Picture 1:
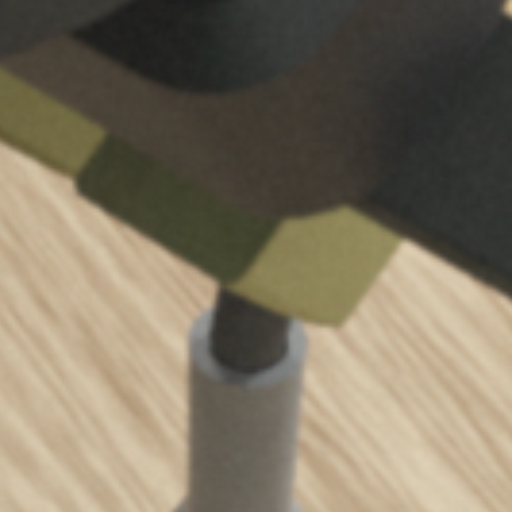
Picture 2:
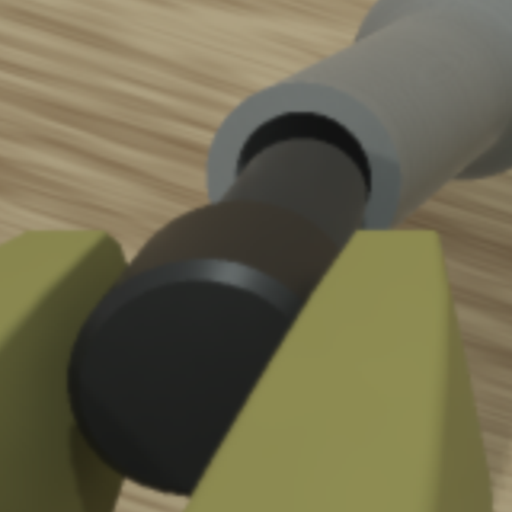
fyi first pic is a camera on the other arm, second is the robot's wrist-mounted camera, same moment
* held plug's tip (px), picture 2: [301, 199]
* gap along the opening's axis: 2.4 mm
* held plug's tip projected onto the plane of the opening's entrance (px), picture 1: [246, 348]
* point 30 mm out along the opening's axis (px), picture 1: [255, 179]
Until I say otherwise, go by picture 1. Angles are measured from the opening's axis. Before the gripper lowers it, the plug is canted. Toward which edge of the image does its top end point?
Right
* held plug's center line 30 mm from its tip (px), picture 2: [229, 328]
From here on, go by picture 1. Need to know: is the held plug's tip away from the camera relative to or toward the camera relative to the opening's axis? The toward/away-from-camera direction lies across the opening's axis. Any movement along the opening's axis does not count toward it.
toward
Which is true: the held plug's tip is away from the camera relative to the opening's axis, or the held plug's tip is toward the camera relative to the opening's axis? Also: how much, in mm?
toward, 1.4 mm
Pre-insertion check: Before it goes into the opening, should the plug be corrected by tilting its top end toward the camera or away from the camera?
Its top end should be tilted 8.8° away from the camera.
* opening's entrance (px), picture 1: [247, 341]
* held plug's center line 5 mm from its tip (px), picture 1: [252, 317]
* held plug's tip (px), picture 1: [246, 337]
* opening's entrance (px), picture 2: [303, 178]
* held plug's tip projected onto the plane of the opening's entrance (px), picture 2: [312, 192]
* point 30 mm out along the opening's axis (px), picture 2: [146, 283]
